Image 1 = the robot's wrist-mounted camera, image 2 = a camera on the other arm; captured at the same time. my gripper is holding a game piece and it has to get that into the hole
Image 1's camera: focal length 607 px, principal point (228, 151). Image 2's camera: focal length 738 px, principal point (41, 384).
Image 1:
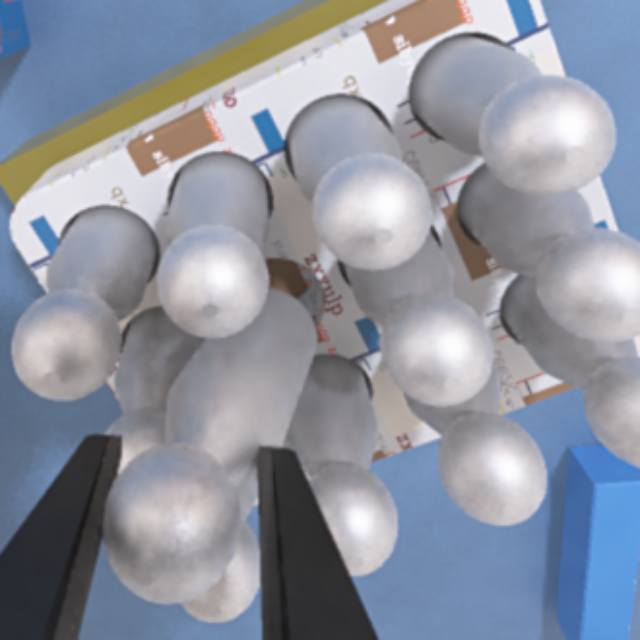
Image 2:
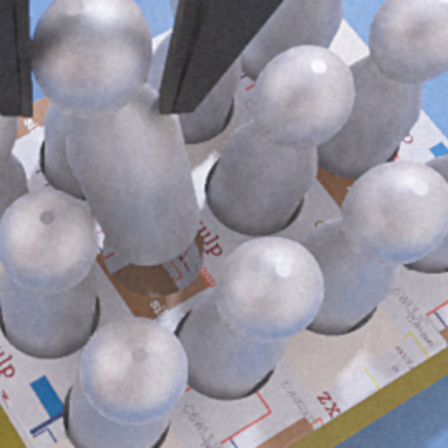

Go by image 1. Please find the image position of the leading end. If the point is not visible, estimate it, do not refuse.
(269, 331)
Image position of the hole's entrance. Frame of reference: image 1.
(275, 303)
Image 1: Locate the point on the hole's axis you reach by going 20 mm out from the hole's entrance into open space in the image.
(280, 361)
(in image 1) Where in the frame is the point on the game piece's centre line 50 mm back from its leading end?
(165, 531)
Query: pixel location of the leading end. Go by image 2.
(152, 223)
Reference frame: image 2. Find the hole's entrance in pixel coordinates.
(153, 249)
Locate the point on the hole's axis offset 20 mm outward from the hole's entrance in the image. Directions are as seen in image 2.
(167, 202)
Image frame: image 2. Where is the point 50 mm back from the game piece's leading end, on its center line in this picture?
(87, 43)
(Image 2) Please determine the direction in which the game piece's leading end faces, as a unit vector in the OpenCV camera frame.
[0.31, 0.30, 0.90]
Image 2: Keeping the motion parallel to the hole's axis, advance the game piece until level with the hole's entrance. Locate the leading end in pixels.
(145, 247)
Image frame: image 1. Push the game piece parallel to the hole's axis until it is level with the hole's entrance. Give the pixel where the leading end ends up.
(267, 300)
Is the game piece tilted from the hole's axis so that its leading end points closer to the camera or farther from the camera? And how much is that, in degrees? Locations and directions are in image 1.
Farther, 6 degrees
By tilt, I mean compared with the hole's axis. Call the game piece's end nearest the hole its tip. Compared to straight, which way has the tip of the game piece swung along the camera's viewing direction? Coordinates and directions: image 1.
Away from the camera
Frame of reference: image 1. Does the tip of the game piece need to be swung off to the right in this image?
No.
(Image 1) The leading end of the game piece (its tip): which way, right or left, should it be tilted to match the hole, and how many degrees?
Left, 17°
